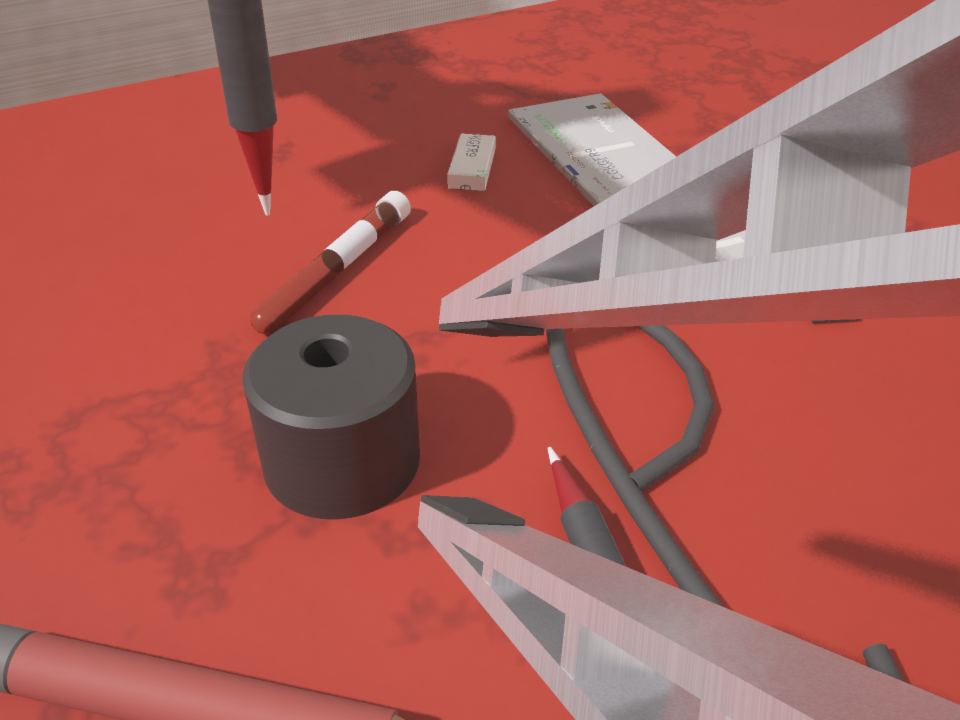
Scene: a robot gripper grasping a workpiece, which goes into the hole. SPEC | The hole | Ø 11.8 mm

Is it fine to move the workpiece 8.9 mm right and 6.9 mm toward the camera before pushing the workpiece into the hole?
Yes. It's already straight, so go ahead.
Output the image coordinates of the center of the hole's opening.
(325, 350)
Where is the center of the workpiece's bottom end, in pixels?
(267, 214)
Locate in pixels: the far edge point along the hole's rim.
(323, 336)
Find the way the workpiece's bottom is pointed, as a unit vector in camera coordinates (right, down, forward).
[-0.03, 0.74, 0.67]
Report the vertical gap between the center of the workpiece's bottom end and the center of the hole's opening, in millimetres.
38.0 mm
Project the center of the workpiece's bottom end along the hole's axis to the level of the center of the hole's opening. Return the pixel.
(289, 338)
